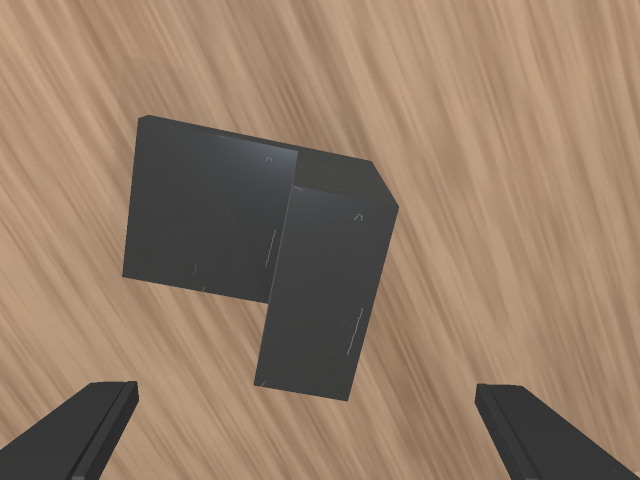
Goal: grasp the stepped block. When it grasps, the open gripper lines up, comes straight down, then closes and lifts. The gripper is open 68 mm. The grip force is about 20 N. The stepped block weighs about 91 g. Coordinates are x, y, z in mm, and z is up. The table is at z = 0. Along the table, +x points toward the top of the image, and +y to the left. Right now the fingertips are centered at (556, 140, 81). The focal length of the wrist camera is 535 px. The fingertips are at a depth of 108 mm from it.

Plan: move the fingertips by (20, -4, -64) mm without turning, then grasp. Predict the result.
It's held firmly, and lifts cleanly.
